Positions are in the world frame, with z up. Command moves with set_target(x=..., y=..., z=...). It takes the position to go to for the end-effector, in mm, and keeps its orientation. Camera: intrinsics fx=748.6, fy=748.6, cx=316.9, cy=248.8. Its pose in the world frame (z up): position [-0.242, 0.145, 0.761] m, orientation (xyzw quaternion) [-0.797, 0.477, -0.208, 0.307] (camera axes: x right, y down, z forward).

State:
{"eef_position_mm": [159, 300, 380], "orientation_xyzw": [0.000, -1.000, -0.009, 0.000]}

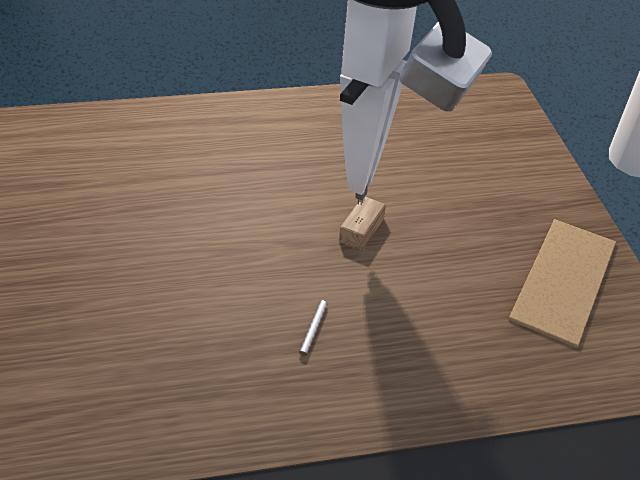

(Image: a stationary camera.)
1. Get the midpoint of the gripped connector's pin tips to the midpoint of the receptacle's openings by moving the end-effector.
set_target(x=160, y=300, z=360)

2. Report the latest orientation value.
[0.000, -1.000, -0.009, 0.000]
